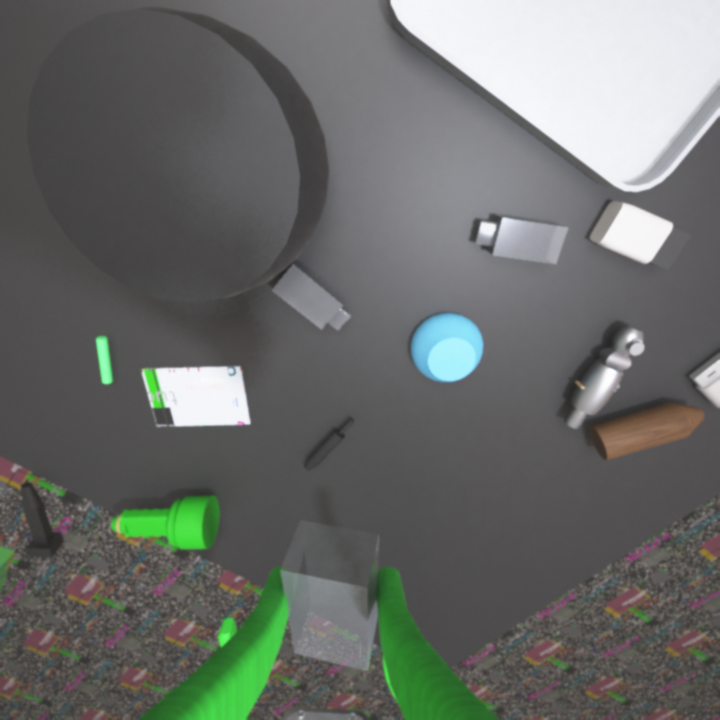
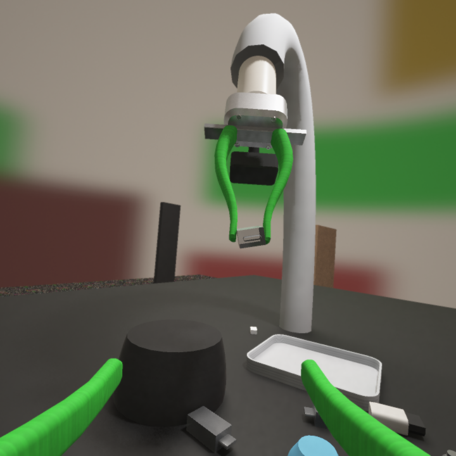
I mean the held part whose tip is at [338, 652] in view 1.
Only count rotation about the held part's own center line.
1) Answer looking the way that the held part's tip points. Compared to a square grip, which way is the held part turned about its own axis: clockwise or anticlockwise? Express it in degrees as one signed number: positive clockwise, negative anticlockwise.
13

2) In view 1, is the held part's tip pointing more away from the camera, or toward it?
Away

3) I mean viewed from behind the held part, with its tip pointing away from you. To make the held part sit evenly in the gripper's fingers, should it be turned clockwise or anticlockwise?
Anticlockwise
